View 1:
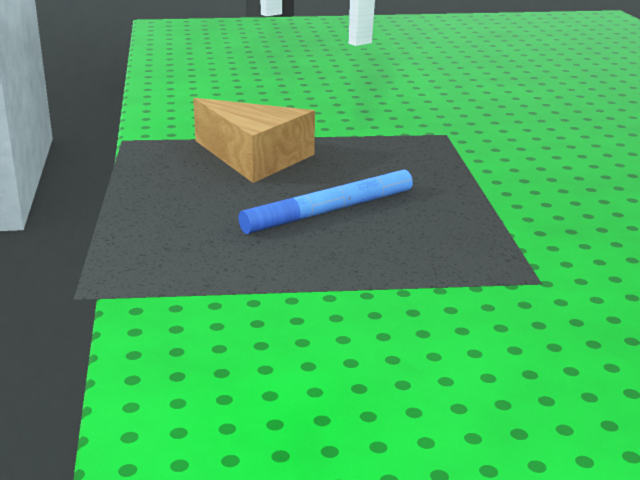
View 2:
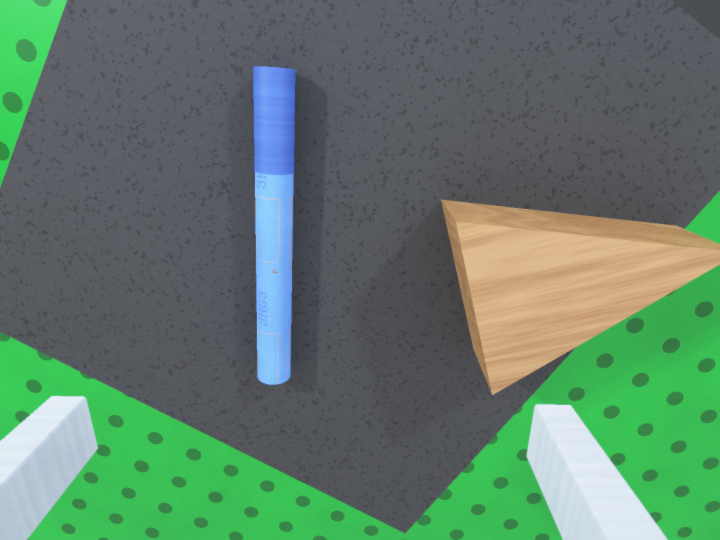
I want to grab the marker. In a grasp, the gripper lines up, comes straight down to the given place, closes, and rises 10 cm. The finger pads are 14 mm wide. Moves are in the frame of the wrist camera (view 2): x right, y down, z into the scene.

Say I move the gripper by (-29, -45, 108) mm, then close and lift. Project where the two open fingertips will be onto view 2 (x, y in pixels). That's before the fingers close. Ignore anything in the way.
(167, 242) and (376, 244)

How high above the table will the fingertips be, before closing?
8 mm

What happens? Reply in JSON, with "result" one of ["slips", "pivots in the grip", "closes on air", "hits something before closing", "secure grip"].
{"result": "secure grip"}
